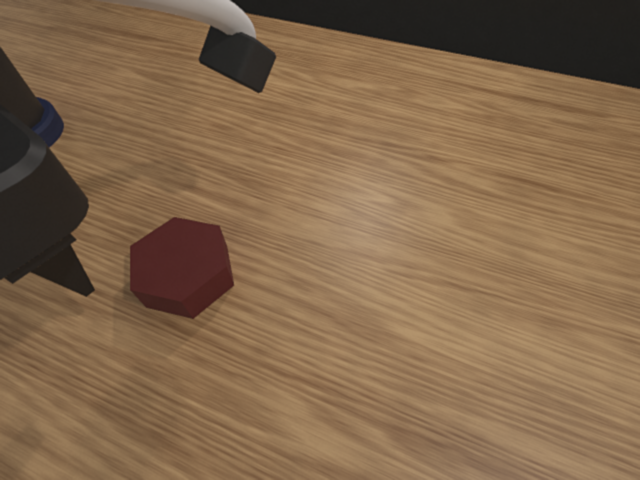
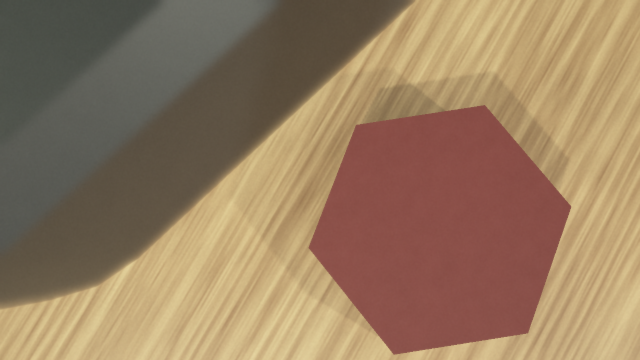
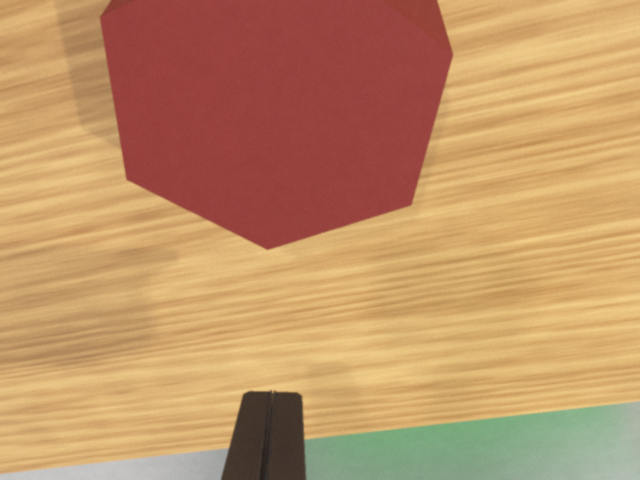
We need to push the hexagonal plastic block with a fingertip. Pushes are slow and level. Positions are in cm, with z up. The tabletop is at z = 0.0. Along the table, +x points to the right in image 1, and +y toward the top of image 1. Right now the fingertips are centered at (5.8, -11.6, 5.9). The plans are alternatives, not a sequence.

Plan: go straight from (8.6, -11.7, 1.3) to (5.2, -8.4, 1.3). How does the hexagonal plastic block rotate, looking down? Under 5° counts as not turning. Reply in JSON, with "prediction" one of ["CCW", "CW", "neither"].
{"prediction": "CW"}

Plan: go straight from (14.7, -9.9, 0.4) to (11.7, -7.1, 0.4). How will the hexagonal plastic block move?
It slides, and turns counterclockwise by about 15° (seen from above).

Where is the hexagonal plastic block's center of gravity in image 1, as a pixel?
(183, 266)

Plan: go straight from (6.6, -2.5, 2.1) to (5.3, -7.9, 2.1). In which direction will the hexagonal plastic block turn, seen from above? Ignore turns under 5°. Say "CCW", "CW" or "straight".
CCW

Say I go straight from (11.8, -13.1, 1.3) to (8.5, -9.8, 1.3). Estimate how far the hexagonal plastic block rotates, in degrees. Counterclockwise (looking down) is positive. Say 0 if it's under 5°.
-21
